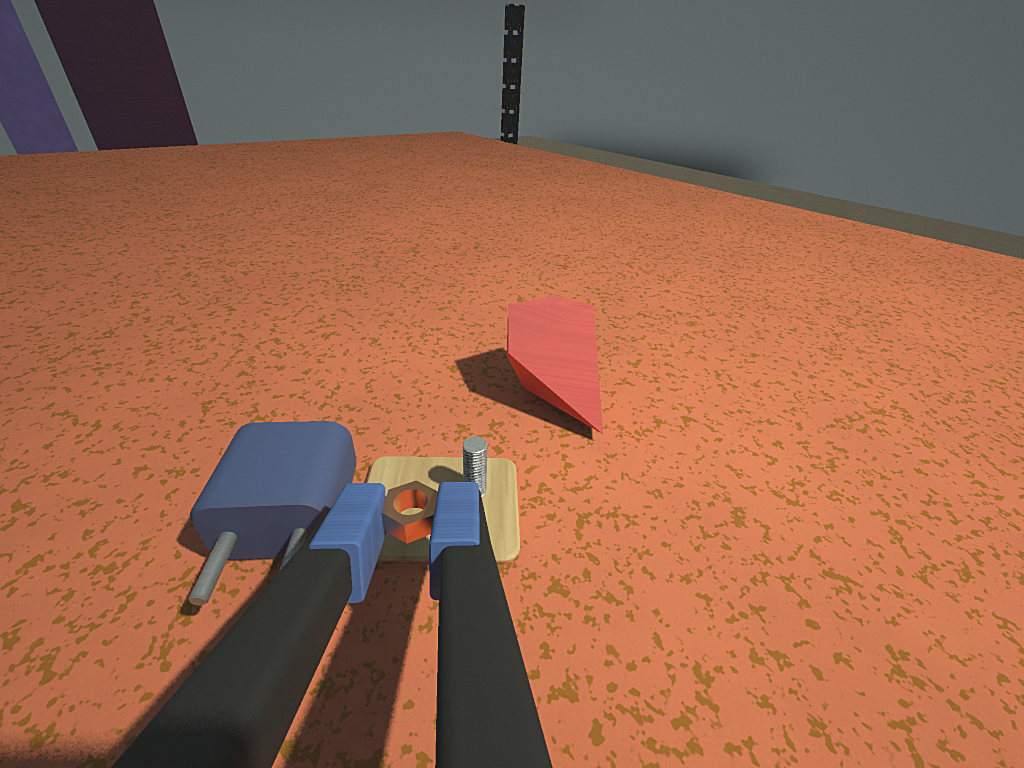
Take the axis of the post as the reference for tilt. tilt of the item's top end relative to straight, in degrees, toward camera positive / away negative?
-2.7°

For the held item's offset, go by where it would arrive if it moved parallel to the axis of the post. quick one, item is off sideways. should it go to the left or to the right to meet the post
to the right

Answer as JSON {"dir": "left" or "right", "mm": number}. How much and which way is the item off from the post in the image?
{"dir": "left", "mm": 18.3}

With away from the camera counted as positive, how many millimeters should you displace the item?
28.6 mm

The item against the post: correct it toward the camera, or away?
away

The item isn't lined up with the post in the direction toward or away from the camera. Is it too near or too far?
Too near
